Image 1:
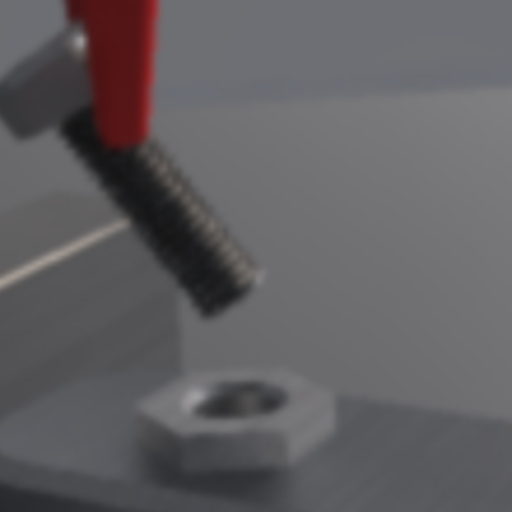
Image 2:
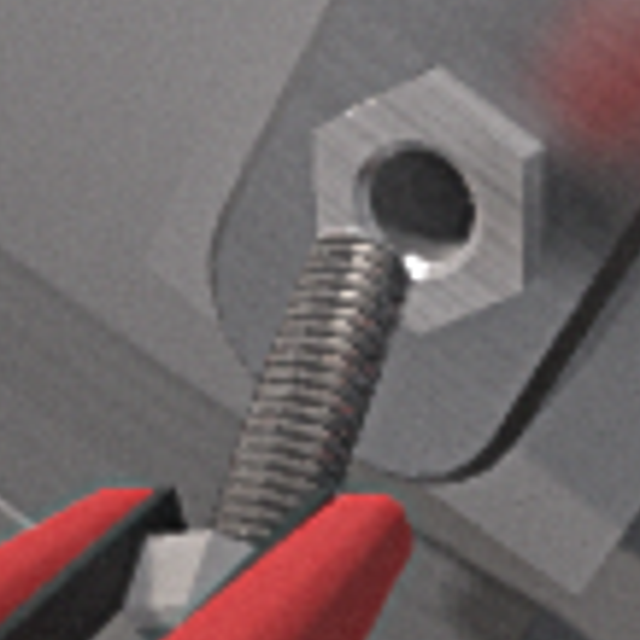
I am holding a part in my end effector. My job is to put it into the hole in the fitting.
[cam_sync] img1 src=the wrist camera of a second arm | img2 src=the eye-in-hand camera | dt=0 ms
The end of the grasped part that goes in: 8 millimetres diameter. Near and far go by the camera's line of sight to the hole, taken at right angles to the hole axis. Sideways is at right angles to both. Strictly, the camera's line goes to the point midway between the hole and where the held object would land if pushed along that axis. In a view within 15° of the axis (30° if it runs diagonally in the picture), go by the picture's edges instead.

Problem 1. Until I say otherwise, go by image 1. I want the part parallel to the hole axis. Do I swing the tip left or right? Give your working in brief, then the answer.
Tip at (232, 295)
30 mm back along its center line: (47, 61)
If it were straight, that would be at (223, 2)
The difference has a component of 177.1 px left
At about 10.43 px/mm, that's 177.1 / 10.43 = 17.0 mm
Its tail end leans asin(17.0 / 30) = 35° that way, so its tip points right
Answer: Left
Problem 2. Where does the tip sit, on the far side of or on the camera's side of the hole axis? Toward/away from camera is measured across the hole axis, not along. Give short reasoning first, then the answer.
Image 1: tip at (232, 295), hole at (235, 399)
Image 2: tip at (364, 259), hole at (416, 209)
Let g be the gap along the axis, d the offset away from image 1's camera, and s the offset to the right in image 1
s ≈ 0.1 mm
In image 1 it looks 10.4 mm out along the axis: 0.94 g + 0.35 d = 10.4
In image 2 it looks 0.7 mm across the axis (down is positive): -0.6 d - 0.8 s = 0.7
Solving: g = 11.5 mm, d = -1.3 mm
Answer: Camera's side
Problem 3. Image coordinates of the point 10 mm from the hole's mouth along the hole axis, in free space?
(231, 307)
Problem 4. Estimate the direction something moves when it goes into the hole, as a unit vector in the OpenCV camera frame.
[0.01, 0.98, 0.18]
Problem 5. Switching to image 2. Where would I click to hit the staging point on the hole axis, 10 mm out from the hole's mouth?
(357, 251)
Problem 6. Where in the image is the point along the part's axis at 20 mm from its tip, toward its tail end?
(275, 508)
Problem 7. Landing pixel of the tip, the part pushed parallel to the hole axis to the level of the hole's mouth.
(432, 210)
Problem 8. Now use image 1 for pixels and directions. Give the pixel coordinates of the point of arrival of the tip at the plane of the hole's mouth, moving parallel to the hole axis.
(236, 404)
